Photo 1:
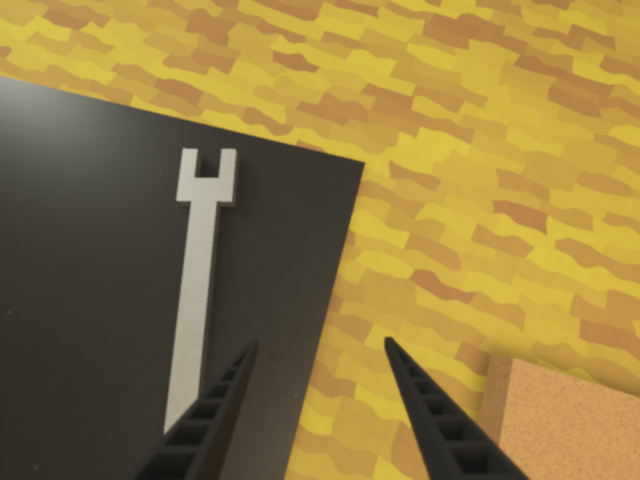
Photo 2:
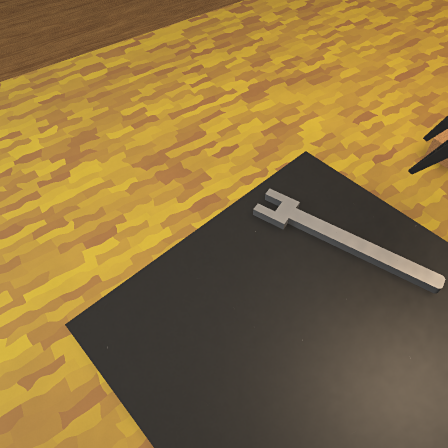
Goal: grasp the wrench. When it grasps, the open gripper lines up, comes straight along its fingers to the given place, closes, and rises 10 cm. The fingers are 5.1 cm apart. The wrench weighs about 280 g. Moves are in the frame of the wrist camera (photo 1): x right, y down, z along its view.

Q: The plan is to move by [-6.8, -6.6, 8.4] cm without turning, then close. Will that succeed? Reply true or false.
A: false

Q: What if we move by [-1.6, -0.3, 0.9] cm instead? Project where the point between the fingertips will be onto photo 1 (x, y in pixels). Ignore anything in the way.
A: [284, 329]

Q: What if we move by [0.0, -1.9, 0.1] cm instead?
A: [320, 295]

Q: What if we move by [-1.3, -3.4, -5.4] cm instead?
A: [271, 272]

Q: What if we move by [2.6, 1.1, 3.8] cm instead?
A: [372, 344]

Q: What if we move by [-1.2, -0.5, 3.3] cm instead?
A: [297, 314]

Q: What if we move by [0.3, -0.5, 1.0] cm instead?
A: [329, 325]
